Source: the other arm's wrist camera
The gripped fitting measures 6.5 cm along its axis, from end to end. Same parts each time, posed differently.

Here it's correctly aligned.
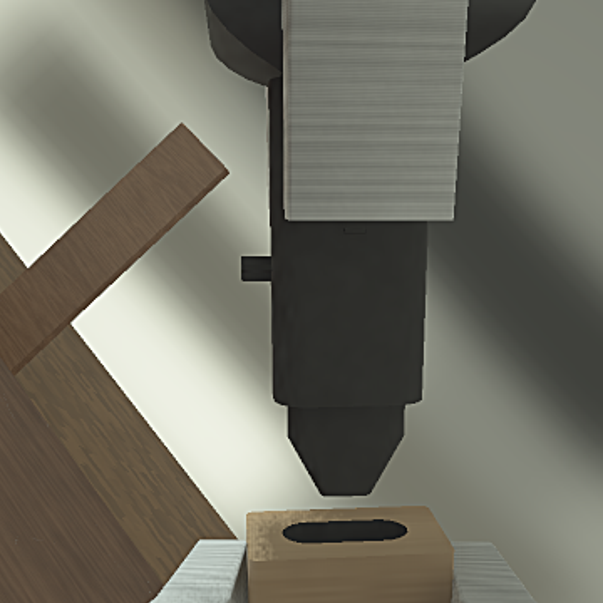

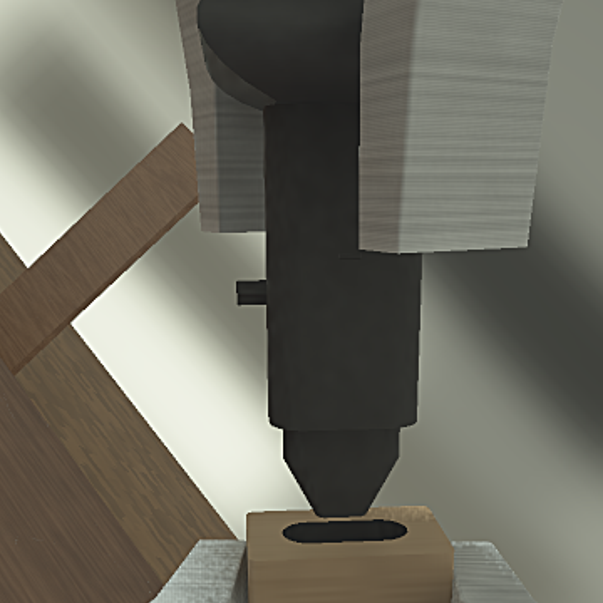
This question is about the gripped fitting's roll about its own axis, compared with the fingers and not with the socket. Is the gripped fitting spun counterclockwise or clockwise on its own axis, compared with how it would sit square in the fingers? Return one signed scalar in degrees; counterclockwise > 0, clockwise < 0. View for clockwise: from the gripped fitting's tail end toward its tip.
-23
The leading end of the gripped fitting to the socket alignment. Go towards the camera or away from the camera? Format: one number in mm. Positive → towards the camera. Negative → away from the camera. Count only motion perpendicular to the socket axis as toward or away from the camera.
-0.2
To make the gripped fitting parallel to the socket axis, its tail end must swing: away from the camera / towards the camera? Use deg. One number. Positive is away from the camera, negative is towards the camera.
0
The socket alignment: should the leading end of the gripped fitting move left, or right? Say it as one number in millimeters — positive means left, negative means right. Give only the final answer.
-0.6
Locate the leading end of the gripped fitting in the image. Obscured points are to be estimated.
(341, 513)
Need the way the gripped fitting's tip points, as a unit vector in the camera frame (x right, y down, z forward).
[0.00, 0.96, 0.27]

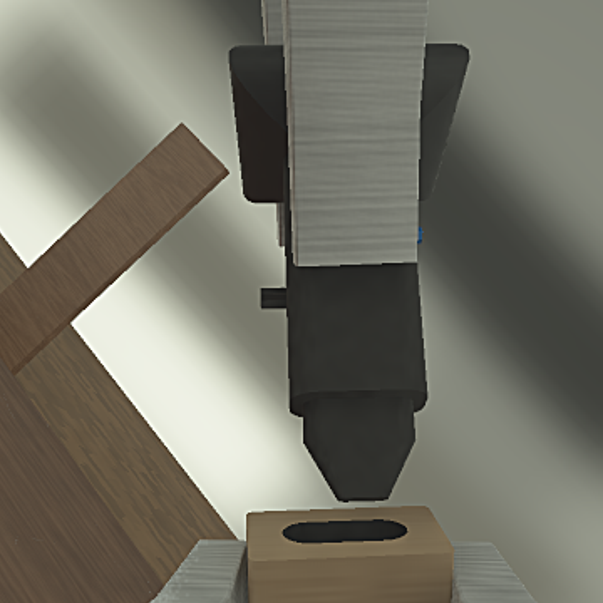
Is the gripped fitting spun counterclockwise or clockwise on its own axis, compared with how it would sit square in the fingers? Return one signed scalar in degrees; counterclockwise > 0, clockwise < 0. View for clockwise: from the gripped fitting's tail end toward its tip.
-4
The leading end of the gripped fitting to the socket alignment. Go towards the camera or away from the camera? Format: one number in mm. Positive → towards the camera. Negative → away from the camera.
-0.2
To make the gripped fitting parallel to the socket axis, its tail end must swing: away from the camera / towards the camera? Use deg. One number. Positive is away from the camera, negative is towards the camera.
-33
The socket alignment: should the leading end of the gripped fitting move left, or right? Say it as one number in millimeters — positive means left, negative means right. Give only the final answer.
2.3
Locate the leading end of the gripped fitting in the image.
(362, 499)
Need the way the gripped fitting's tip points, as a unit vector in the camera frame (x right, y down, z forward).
[0.04, 0.96, -0.29]

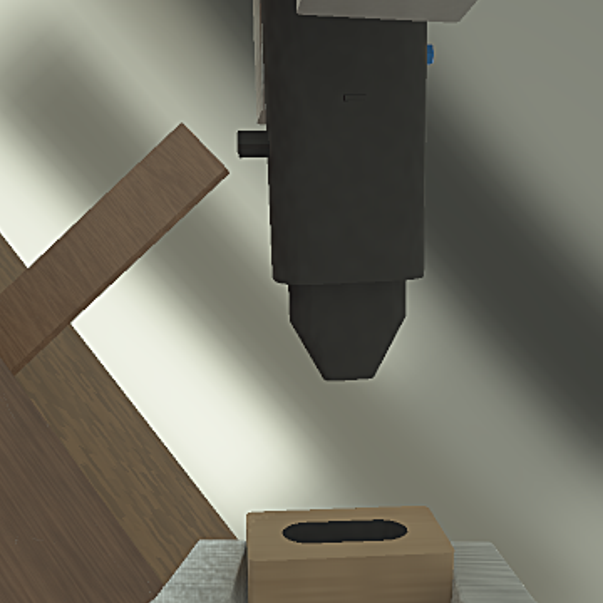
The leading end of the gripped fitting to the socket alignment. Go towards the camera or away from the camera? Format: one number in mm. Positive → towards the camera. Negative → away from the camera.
3.8
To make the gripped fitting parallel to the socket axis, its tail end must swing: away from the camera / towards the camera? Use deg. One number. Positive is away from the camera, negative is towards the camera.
2
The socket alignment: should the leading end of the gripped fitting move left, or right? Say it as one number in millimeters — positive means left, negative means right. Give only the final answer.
0.3
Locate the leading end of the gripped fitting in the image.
(348, 377)
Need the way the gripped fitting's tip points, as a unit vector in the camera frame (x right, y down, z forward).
[0.02, 0.95, 0.31]
